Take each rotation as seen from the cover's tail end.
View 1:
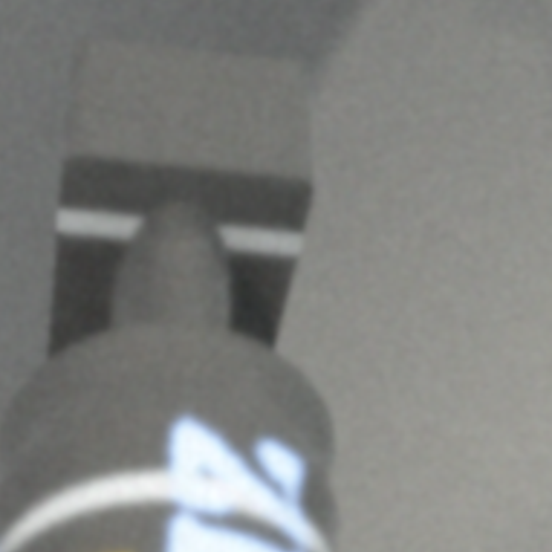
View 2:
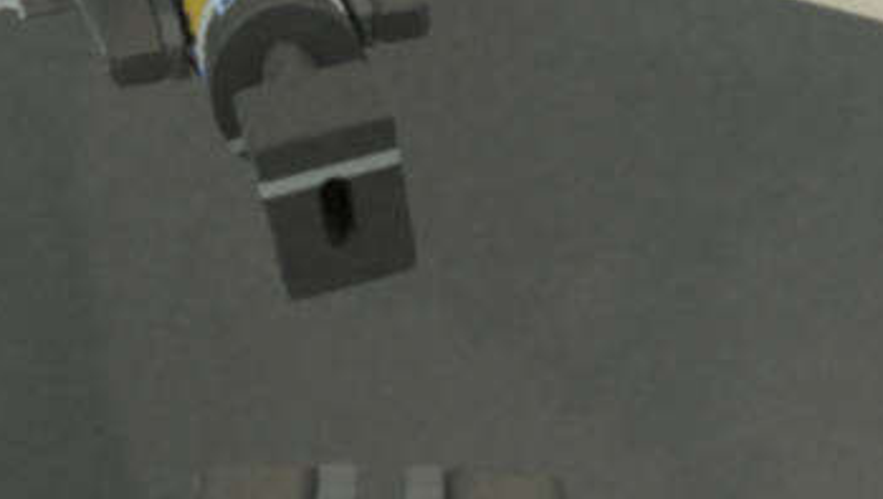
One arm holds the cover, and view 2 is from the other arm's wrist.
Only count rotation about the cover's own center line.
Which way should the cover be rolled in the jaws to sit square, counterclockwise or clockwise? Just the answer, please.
Counterclockwise

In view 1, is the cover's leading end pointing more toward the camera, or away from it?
Away
